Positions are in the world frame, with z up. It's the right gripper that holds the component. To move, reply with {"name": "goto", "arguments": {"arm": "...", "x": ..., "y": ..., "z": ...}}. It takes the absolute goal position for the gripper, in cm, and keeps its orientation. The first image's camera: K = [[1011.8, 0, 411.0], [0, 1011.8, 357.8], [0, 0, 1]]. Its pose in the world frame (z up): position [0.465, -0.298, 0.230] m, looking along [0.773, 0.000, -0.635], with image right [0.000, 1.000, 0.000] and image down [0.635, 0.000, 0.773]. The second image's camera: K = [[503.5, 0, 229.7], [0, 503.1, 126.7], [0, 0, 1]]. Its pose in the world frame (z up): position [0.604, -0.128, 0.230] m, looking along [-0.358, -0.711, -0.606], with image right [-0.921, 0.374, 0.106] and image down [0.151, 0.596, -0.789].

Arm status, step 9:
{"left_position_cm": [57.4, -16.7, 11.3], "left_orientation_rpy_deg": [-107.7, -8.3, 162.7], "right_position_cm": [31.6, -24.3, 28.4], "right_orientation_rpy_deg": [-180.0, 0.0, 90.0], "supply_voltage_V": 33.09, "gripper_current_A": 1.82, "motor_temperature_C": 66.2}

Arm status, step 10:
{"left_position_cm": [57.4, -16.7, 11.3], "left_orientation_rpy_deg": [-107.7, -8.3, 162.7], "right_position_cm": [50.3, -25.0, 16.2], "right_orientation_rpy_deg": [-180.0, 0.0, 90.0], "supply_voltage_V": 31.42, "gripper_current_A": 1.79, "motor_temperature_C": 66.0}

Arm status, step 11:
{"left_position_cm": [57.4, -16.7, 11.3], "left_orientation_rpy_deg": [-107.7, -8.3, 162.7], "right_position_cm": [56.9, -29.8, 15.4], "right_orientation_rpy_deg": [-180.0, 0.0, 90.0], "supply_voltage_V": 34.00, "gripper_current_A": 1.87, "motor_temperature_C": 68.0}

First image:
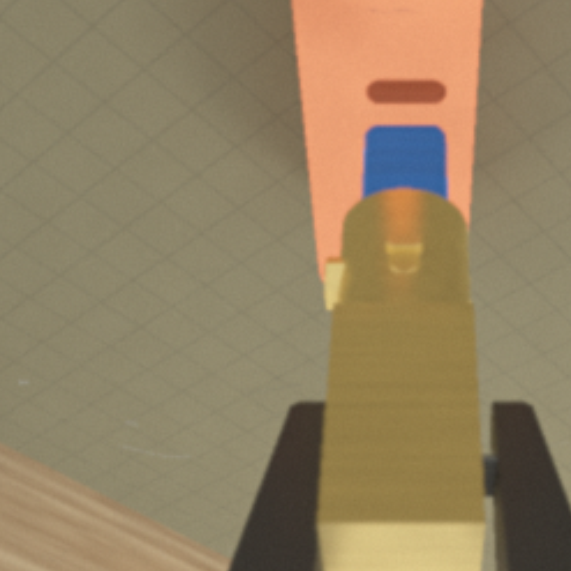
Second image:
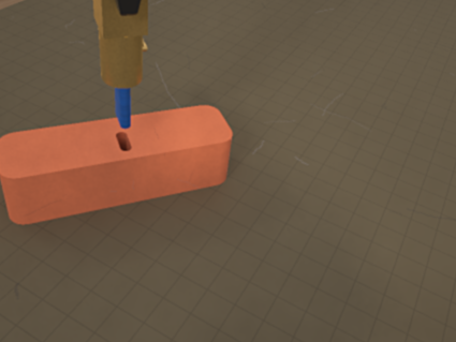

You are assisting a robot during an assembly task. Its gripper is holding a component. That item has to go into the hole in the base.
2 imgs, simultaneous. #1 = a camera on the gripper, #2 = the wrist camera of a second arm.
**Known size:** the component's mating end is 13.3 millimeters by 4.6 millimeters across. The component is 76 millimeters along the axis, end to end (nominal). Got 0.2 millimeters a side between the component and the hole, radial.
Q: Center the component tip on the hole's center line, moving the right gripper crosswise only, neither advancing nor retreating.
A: {"name": "goto", "arguments": {"arm": "right", "x": 56.9, "y": -29.8, "z": 15.4}}

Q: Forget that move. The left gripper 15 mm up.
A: {"name": "goto", "arguments": {"arm": "left", "x": 57.4, "y": -16.7, "z": 12.8}}

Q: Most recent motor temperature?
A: 68.0 C
